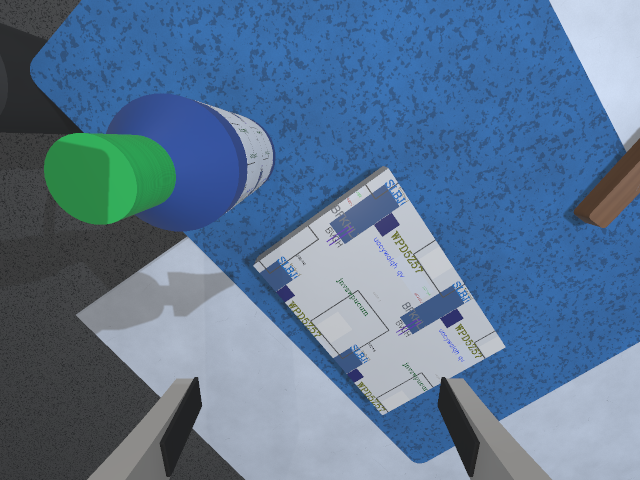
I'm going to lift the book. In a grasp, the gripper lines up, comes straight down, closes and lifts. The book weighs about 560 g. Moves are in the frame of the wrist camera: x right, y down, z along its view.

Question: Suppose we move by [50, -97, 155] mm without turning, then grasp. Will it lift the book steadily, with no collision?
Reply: No.

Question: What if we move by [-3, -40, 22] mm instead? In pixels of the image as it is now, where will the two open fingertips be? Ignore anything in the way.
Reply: [213, 273] and [412, 273]

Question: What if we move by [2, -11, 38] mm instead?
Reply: [234, 331] and [412, 331]
